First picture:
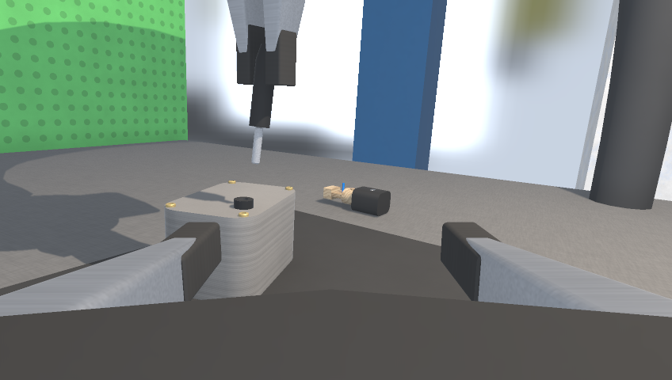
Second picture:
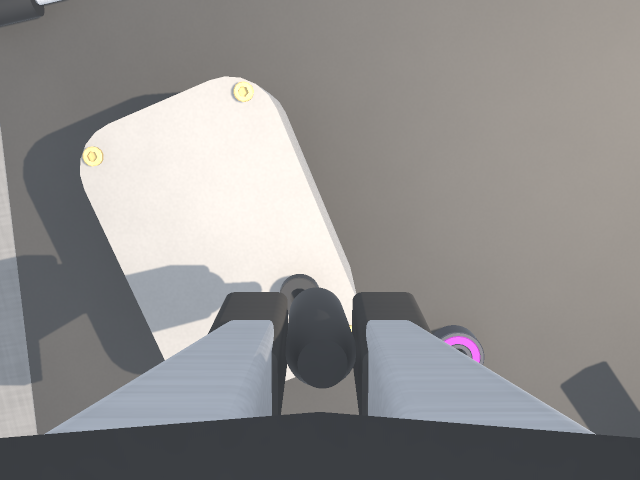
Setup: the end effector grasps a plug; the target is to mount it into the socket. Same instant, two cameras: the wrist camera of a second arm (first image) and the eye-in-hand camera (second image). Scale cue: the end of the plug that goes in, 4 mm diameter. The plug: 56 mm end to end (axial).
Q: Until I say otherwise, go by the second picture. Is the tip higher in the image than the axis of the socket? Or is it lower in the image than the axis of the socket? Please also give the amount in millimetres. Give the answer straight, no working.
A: 4.0 mm higher
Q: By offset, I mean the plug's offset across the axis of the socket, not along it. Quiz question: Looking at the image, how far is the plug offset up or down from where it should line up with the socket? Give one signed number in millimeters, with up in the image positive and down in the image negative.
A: +4.0 mm
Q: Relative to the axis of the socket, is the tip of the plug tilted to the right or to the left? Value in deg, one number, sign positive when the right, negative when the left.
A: -1.5
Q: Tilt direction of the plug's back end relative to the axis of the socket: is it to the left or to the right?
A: Right
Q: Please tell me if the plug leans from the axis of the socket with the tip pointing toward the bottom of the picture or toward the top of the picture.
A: Down
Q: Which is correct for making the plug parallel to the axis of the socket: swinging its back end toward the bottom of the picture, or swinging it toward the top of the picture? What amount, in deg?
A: 5.7° down
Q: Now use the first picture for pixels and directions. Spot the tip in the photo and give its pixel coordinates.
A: (255,163)
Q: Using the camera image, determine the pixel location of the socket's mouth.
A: (243,199)
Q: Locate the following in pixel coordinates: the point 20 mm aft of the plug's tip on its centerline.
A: (259,122)
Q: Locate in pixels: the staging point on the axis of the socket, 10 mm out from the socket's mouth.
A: (243,179)
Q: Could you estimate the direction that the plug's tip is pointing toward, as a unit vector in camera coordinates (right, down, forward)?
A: [-0.14, 0.98, 0.16]
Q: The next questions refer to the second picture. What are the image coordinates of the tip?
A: (314,299)
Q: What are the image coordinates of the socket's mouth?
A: (299,297)
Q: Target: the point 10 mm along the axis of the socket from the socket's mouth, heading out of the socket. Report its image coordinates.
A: (298,308)
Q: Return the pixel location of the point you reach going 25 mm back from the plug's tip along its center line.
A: (317,320)
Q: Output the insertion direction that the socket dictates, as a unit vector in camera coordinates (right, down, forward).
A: [0.00, -0.16, 0.99]
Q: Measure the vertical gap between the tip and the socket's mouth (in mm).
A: 18.1
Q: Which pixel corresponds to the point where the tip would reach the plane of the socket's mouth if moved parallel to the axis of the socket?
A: (315,281)
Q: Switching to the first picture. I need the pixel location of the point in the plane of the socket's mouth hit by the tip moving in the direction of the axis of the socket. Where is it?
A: (254,199)
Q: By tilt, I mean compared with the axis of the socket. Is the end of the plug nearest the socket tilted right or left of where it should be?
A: left
